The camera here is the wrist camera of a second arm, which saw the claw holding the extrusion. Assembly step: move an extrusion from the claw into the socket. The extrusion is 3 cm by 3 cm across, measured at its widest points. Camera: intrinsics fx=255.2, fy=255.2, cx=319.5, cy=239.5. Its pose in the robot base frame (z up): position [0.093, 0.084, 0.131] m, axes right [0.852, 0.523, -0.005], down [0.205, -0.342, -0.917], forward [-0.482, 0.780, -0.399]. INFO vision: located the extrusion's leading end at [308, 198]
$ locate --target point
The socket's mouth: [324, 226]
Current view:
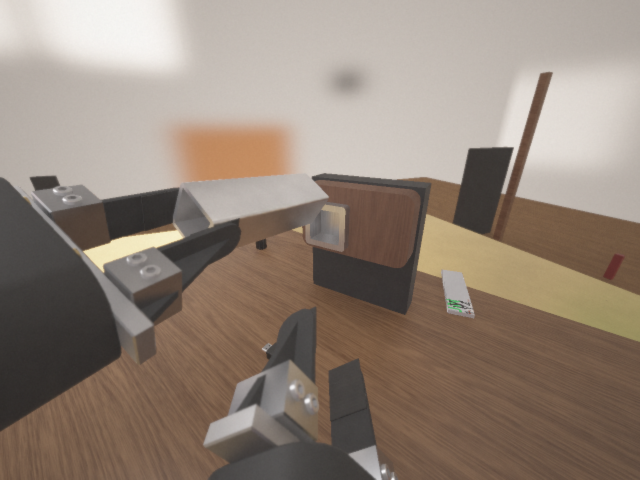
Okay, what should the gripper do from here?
Tilt the extrusion's tail end 6 deg down in the image, pivoting on its tip. Roll it 34 deg counterclockwise, as seen from its tail end. Shift the extrusion 27.7 mm down in the image and 15.0 mm away from the camera. Then push it straight in.
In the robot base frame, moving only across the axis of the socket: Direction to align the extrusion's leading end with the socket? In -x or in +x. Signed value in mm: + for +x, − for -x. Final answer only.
+1.2
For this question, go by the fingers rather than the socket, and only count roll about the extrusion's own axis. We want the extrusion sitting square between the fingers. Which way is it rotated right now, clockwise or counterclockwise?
Right now it's rotated clockwise, by 14°.
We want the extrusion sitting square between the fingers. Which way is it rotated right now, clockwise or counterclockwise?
Right now it's rotated clockwise, by 14°.
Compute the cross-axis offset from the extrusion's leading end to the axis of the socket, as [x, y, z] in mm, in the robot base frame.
[1.2, 0.0, -31.5]
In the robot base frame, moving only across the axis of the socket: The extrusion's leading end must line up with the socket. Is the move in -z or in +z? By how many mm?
31.5 mm -z
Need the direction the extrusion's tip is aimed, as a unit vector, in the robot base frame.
[0.07, 0.99, -0.08]
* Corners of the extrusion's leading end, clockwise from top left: [304, 171], [329, 197], [311, 224], [288, 200]
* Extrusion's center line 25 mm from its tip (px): [287, 203]
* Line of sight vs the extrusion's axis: 39 deg
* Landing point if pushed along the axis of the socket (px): [322, 193]
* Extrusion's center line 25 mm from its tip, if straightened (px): [288, 206]
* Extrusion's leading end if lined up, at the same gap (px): [310, 234]
